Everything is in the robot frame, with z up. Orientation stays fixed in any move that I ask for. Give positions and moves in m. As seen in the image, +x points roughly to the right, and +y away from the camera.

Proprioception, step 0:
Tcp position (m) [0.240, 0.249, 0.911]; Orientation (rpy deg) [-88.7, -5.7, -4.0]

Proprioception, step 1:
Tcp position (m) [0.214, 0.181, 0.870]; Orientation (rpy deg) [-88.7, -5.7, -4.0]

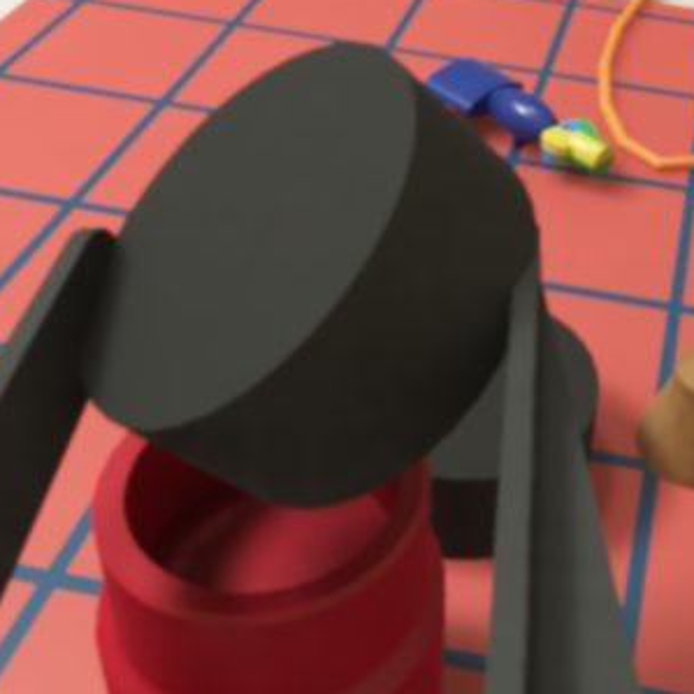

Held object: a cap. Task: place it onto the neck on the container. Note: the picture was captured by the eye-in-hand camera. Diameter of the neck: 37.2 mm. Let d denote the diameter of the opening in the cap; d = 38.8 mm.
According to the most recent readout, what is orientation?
[-88.7, -5.7, -4.0]
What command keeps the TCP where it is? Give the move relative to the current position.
[0.000, 0.000, 0.000]
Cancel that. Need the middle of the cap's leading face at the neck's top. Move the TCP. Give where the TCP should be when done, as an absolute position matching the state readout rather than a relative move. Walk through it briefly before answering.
Now at [0.214, 0.181, 0.870]
Move by [-0.012, -0.005, -0.021]
x: 0.214 - 0.012 = 0.202
y: 0.181 - 0.005 = 0.176
z: 0.870 - 0.021 = 0.849
Answer: [0.202, 0.176, 0.849]
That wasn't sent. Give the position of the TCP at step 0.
[0.240, 0.249, 0.911]
